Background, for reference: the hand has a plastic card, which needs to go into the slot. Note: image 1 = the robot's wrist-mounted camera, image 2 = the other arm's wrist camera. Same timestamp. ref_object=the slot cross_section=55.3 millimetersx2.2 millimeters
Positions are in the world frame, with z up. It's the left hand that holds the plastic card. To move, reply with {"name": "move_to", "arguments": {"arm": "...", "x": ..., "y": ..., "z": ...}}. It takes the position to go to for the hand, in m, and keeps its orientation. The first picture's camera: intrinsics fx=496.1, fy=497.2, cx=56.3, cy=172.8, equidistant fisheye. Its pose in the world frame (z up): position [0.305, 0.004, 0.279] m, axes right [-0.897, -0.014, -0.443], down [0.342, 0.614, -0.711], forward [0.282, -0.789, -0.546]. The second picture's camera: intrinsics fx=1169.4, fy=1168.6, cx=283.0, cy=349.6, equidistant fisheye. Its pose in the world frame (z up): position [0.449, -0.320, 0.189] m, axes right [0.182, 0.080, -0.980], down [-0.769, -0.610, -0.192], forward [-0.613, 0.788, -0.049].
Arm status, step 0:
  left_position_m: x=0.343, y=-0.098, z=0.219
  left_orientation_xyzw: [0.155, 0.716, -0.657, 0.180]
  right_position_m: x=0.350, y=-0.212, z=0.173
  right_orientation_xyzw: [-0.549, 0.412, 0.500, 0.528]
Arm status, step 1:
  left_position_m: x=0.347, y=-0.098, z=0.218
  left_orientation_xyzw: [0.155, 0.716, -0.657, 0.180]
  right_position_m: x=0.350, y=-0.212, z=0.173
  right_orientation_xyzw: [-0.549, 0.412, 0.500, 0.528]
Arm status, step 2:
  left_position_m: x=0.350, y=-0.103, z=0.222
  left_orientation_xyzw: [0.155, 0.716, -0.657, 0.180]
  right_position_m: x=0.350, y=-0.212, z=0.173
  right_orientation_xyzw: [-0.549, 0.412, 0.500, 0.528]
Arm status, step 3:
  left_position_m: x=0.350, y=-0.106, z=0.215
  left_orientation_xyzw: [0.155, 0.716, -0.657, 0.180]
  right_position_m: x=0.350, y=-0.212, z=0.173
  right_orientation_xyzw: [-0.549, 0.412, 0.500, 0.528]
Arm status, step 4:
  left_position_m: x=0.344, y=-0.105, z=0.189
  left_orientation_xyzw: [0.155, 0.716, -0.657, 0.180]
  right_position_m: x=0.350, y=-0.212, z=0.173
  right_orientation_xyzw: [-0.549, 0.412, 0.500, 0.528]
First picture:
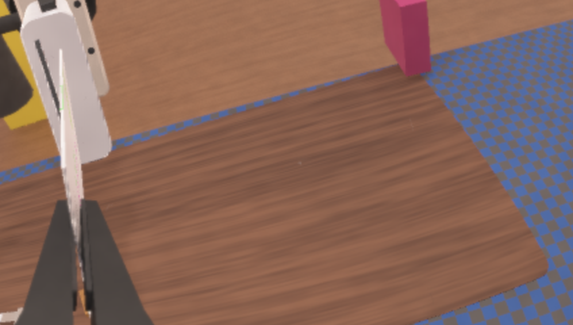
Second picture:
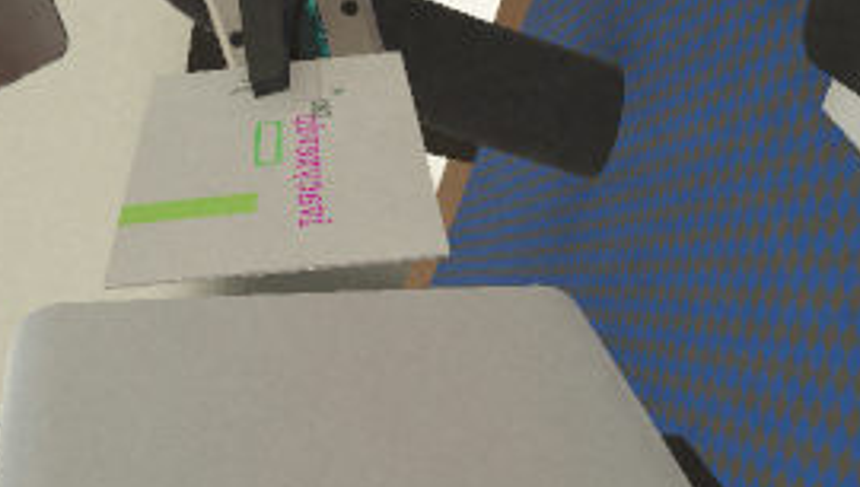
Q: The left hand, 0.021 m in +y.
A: {"name": "move_to", "arguments": {"arm": "left", "x": 0.344, "y": -0.084, "z": 0.189}}
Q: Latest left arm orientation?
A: [0.155, 0.716, -0.657, 0.180]
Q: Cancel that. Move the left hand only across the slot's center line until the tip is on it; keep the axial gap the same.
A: {"name": "move_to", "arguments": {"arm": "left", "x": 0.350, "y": -0.104, "z": 0.190}}
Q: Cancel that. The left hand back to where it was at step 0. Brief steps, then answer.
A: Now at x=0.344, y=-0.105, z=0.189
Move by x=-0.001, y=0.007, z=0.030
x: 0.344 - 0.001 = 0.343
y: -0.105 + 0.007 = -0.098
z: 0.189 + 0.030 = 0.219
=> {"name": "move_to", "arguments": {"arm": "left", "x": 0.343, "y": -0.098, "z": 0.219}}
